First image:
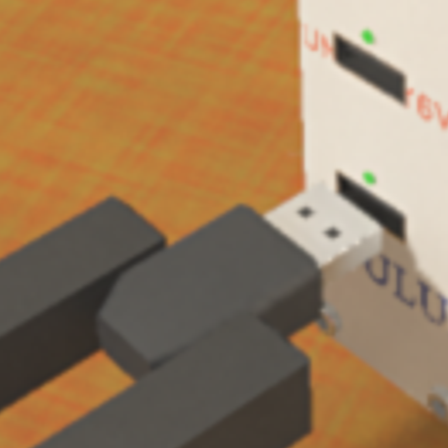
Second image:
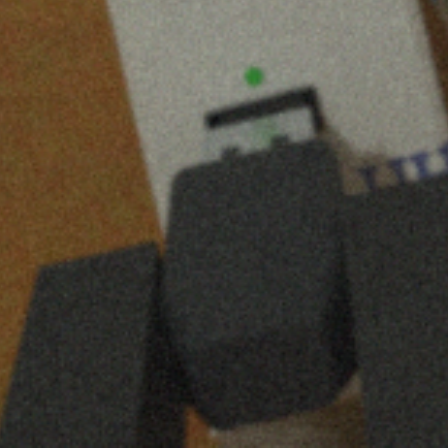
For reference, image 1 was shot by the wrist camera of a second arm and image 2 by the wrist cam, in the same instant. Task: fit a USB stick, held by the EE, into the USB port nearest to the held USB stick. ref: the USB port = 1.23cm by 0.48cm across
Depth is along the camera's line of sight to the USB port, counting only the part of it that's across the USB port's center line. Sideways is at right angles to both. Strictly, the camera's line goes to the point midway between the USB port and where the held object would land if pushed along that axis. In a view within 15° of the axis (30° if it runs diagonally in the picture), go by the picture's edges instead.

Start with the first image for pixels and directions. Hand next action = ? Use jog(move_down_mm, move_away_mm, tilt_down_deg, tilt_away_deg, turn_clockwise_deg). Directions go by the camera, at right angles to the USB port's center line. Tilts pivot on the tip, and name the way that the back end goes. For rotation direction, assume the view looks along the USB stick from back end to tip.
jog(0.5, -0.7, 2, -3, 0)
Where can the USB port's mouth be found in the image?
(370, 206)
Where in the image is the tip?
(351, 215)
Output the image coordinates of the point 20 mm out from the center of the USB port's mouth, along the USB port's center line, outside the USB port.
(261, 281)
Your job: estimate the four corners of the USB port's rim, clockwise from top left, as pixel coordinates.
(337, 171), (404, 215), (404, 242), (338, 197)
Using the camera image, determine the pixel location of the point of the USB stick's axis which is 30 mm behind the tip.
(174, 325)
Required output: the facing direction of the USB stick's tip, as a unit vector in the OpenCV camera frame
[0.79, -0.39, 0.47]
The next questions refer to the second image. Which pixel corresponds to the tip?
(260, 139)
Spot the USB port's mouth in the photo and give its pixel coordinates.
(265, 122)
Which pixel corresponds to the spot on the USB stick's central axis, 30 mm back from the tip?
(262, 316)
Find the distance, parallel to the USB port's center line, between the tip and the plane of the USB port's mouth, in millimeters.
2.8 mm
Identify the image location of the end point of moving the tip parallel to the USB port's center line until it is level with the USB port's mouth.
(258, 126)
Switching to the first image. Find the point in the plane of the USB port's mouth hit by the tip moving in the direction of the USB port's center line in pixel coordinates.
(366, 205)
